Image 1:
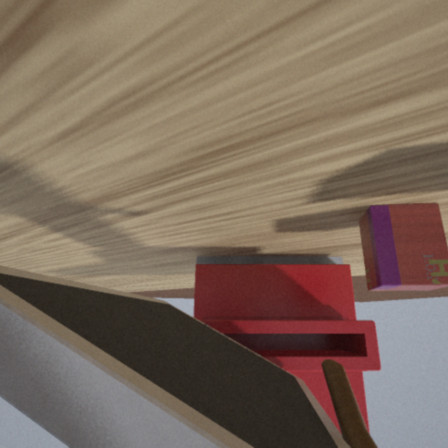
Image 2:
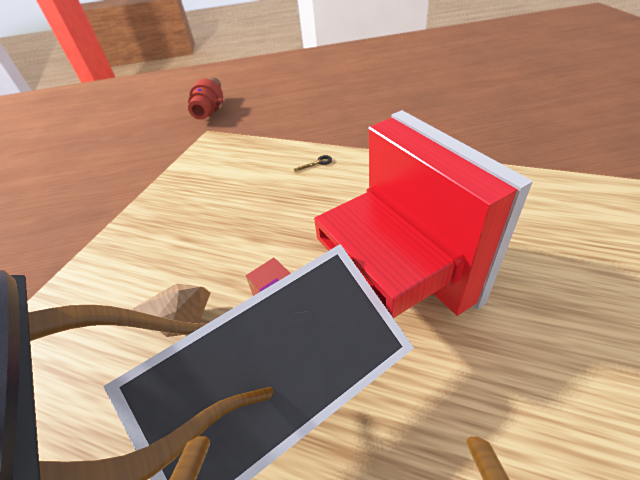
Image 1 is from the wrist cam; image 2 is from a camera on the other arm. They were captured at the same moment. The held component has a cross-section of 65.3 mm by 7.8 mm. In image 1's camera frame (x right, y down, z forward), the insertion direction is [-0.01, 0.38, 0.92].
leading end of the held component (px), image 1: [225, 347]
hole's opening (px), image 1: [287, 345]
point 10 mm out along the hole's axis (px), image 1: [291, 346]
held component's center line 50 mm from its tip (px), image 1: [210, 358]
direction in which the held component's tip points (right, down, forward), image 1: [0.06, 0.38, 0.92]
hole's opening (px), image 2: [349, 264]
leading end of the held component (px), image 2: [374, 295]
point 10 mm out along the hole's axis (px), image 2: [335, 272]
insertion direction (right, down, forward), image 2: [0.84, -0.43, 0.33]
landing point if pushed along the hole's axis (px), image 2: [377, 293]
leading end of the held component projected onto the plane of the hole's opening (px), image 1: [225, 347]

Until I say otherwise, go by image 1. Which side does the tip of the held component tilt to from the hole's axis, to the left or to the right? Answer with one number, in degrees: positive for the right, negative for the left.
4

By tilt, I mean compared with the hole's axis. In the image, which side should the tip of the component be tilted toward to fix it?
Left

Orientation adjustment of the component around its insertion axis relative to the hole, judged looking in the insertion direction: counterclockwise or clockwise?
counterclockwise

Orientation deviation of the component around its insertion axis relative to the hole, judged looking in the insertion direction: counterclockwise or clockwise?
clockwise

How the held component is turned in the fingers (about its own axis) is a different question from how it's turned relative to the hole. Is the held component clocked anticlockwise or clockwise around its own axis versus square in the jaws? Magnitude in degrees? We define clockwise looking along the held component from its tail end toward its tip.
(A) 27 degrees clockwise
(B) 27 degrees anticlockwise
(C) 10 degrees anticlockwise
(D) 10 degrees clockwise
A

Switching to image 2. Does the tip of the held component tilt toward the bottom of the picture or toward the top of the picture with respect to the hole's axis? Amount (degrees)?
up, 3 degrees

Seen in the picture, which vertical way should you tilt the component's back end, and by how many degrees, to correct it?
Up, 3°
